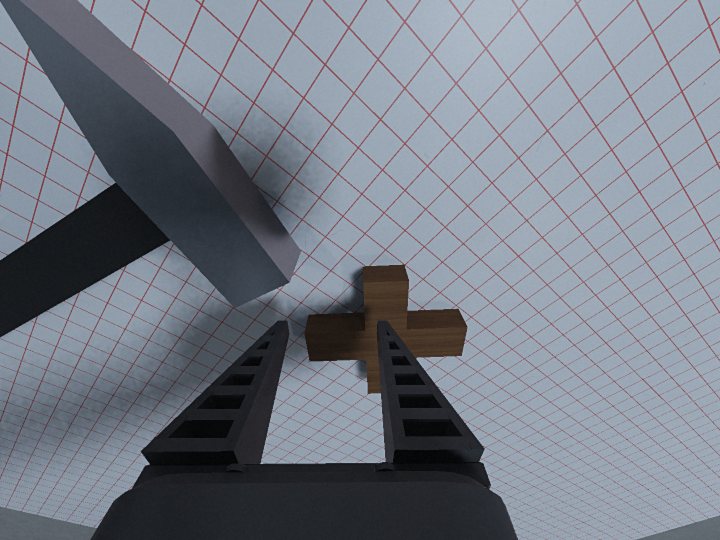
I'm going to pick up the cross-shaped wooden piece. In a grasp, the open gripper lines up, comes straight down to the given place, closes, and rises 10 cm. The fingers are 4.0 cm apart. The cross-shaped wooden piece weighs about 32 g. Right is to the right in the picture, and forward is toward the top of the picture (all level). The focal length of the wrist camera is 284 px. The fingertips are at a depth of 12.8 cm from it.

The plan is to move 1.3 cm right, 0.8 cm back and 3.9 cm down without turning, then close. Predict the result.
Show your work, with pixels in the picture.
Open fingertips: (326, 291) and (394, 291)
Their height above the table: -0.5 cm
Way in: a finger hits the cross-shaped wooden piece at (407, 317).
Answer: A finger hits the cross-shaped wooden piece on the way in.
